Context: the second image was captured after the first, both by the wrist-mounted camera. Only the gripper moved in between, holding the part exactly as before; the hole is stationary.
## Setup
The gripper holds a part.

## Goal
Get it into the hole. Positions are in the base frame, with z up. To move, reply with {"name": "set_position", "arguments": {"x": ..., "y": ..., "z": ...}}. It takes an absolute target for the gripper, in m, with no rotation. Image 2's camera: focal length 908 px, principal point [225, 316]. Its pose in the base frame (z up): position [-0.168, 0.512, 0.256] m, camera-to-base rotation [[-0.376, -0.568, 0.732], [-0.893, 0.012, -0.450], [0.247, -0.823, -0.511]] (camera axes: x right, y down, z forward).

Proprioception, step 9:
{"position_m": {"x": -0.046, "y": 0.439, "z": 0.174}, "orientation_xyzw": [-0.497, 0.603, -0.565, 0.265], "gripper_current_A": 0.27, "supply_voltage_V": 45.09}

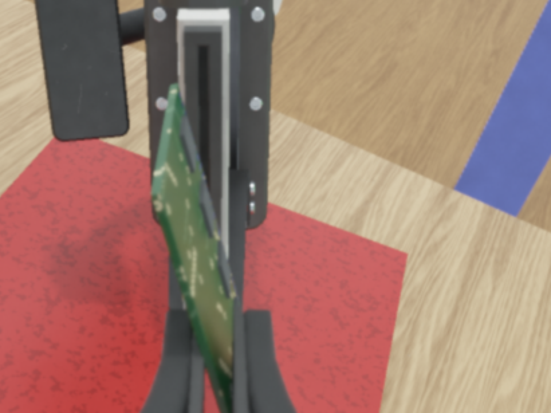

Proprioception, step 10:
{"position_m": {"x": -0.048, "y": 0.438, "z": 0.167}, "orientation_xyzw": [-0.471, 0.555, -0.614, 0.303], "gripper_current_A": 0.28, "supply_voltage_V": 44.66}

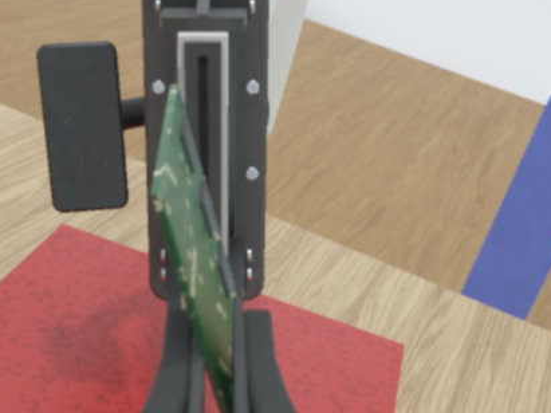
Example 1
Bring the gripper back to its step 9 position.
{"name": "set_position", "arguments": {"x": -0.046, "y": 0.439, "z": 0.174}}
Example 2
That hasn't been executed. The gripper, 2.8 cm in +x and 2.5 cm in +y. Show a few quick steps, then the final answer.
Now at {"x": -0.048, "y": 0.438, "z": 0.167}
Move by {"x": 0.028, "y": 0.025, "z": 0.000}
x: -0.048 + 0.028 = -0.020
y: 0.438 + 0.025 = 0.463
z: 0.167 + 0.000 = 0.167
=> {"name": "set_position", "arguments": {"x": -0.020, "y": 0.463, "z": 0.167}}
